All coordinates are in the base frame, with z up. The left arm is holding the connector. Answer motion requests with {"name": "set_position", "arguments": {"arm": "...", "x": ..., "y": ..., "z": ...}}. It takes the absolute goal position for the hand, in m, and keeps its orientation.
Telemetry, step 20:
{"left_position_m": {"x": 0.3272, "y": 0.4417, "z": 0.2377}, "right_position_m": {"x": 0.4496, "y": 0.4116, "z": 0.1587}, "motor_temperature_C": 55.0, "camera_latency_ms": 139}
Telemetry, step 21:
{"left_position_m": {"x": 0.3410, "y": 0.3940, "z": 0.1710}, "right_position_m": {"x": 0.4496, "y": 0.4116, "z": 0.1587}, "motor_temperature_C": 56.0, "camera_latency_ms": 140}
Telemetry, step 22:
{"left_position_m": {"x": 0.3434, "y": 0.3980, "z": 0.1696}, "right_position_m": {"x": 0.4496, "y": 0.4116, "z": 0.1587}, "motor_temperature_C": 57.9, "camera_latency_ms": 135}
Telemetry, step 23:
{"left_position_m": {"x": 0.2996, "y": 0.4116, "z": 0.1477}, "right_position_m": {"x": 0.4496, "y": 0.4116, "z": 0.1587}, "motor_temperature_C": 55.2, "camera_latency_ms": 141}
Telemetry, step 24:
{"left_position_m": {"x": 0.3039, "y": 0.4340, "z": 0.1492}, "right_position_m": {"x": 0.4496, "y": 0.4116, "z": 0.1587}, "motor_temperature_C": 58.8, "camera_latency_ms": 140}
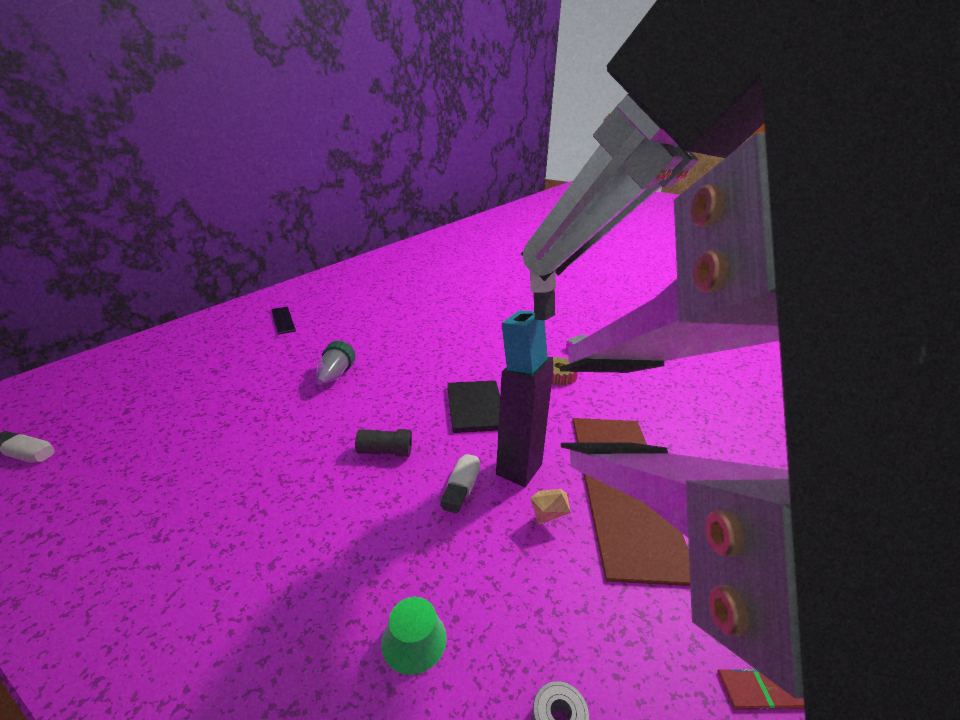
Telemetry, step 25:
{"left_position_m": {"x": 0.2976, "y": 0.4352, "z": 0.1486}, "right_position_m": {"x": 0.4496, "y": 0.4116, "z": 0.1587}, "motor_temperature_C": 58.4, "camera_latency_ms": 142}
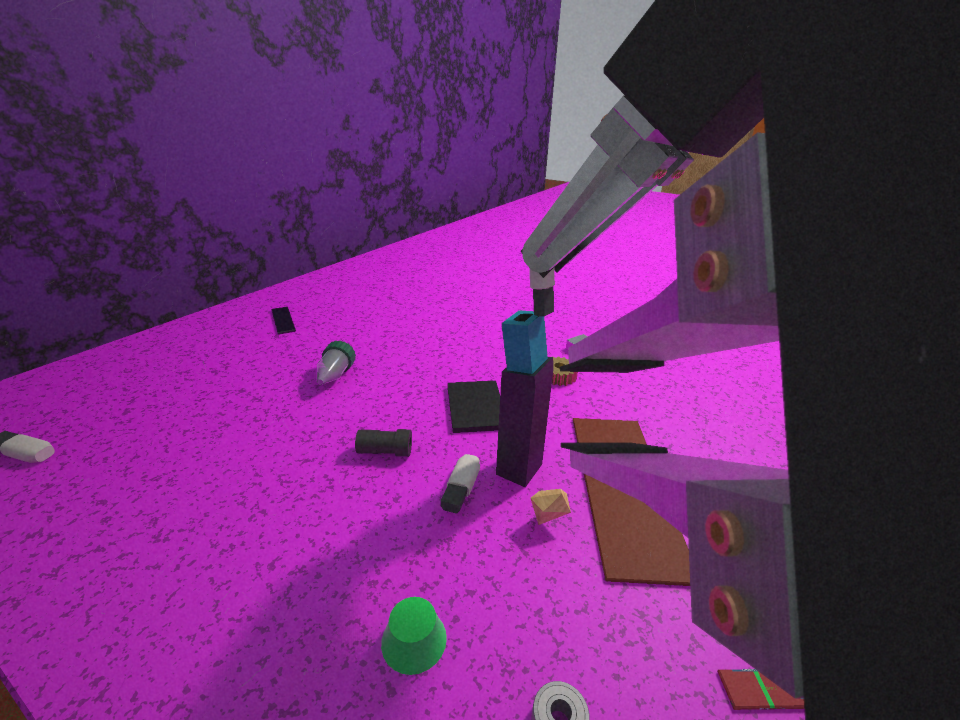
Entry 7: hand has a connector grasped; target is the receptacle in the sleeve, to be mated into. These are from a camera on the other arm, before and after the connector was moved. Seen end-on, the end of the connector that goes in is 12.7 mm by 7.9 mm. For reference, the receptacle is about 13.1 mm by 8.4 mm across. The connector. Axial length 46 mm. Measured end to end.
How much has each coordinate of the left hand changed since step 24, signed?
{"x": -0.0063, "y": 0.0012, "z": -0.0006}
